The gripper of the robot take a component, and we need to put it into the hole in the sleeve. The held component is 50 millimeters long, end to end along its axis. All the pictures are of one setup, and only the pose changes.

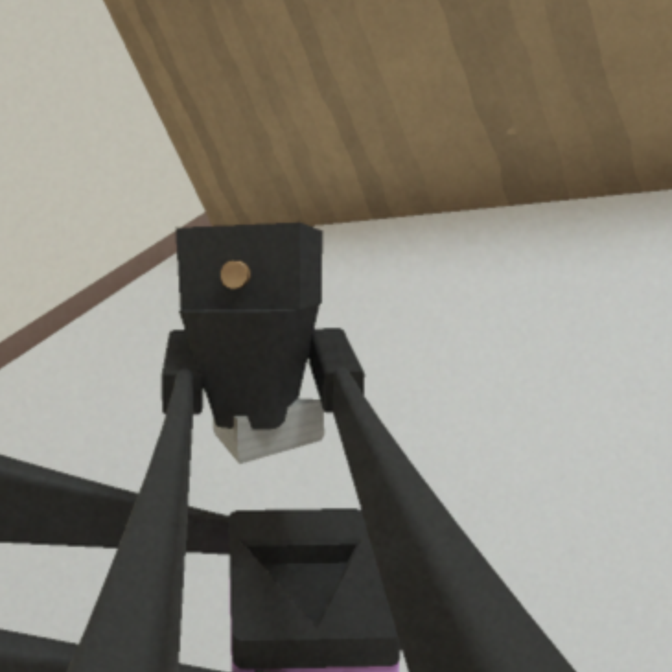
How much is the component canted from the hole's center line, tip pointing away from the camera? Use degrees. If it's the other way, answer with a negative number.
-18
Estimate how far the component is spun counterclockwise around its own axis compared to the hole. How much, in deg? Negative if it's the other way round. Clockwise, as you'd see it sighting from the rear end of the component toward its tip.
-18
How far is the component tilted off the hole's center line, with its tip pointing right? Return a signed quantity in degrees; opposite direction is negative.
3

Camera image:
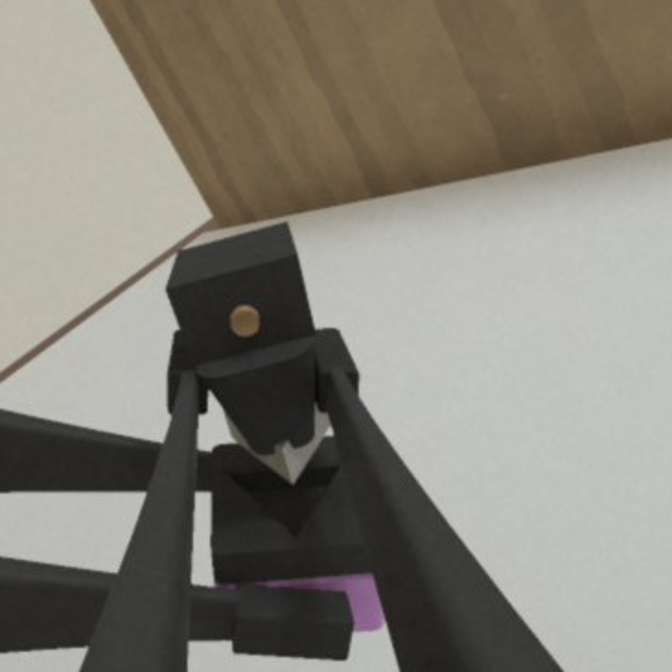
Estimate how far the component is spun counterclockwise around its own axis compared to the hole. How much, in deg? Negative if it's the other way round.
-2
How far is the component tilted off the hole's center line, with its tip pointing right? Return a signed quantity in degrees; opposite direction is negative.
12

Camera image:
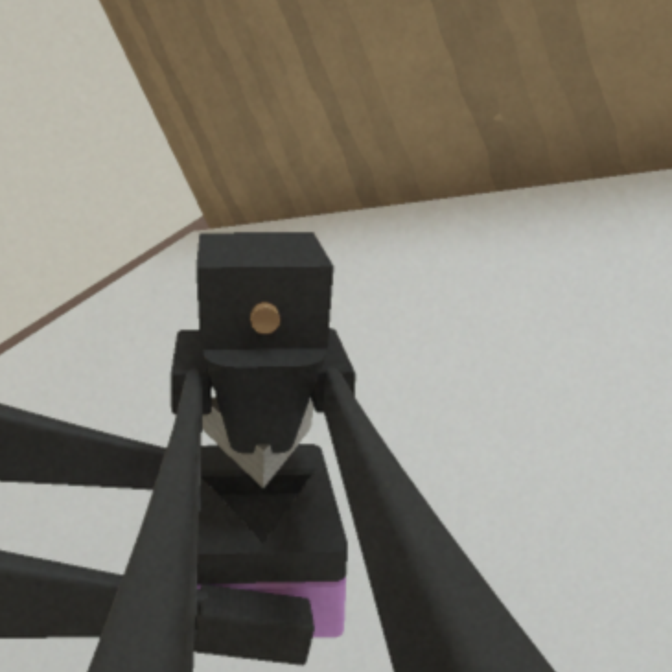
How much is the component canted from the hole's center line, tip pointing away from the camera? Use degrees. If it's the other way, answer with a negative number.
0
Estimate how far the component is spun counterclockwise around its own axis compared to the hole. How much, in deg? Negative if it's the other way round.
0
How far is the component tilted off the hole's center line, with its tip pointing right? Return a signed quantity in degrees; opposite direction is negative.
0

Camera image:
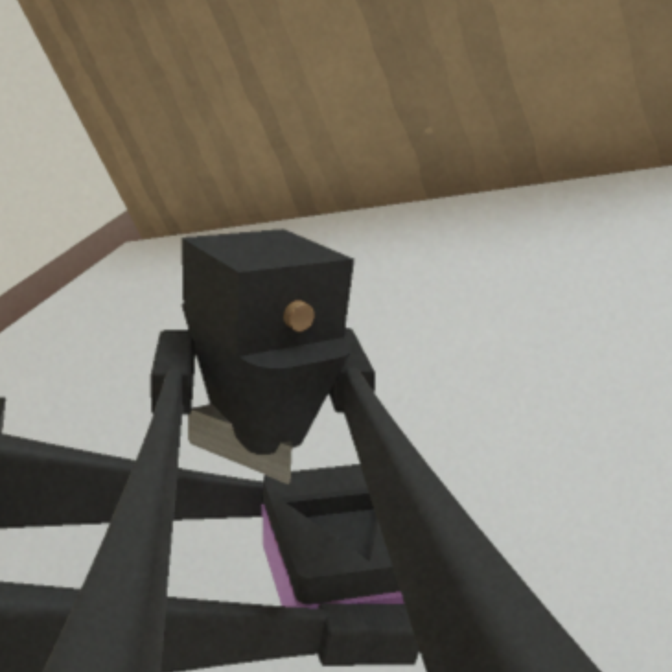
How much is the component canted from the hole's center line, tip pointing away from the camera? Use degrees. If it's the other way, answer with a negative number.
-1
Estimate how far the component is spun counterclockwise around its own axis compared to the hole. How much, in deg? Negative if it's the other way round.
17
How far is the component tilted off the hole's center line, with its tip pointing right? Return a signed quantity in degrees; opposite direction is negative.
-2

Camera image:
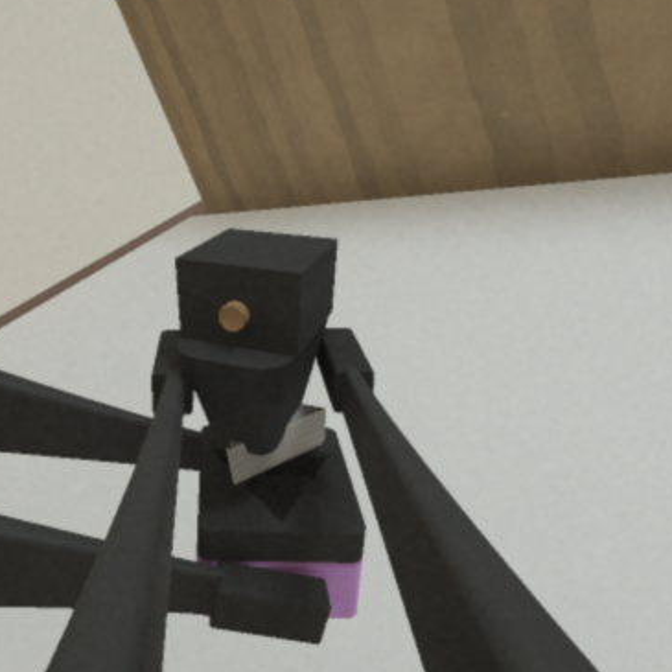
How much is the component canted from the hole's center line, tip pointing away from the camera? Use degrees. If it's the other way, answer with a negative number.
-1
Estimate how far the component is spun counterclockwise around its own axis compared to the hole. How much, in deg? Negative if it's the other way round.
-24
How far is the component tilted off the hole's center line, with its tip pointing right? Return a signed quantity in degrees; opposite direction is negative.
3

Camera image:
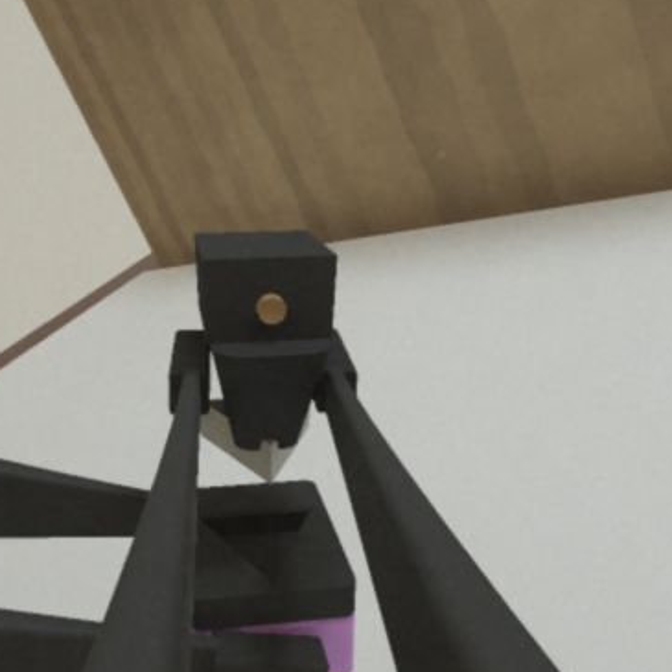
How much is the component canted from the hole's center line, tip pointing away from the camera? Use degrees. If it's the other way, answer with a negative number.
0
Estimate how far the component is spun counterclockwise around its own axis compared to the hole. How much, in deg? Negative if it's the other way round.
0
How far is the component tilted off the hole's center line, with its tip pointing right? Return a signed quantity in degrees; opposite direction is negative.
0

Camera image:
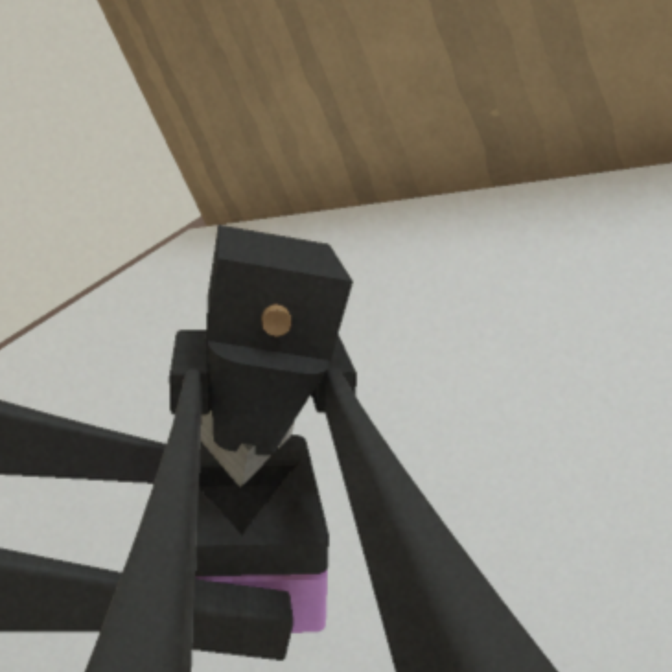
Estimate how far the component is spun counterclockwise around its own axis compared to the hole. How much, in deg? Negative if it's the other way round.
0
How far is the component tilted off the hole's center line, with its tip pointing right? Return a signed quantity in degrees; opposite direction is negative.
-11

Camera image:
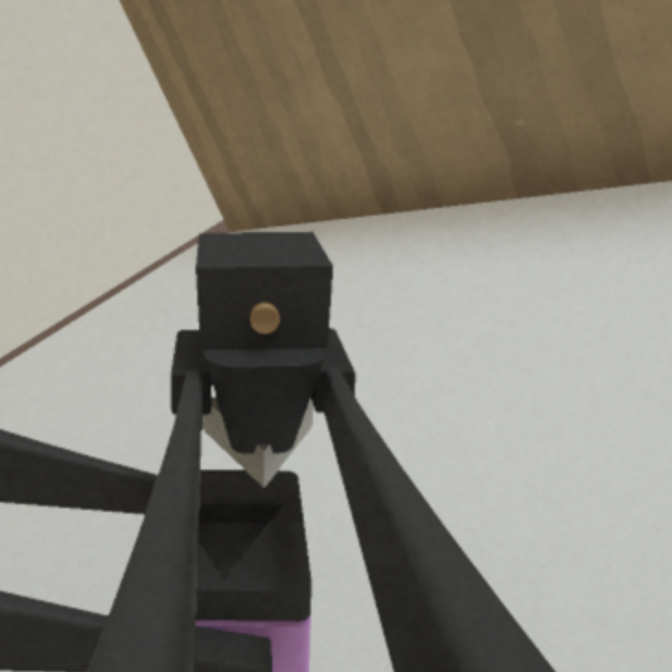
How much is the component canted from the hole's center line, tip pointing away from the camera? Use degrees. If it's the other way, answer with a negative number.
0
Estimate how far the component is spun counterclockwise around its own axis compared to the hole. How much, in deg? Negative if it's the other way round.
3
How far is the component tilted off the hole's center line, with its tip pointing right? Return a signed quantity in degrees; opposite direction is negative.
0
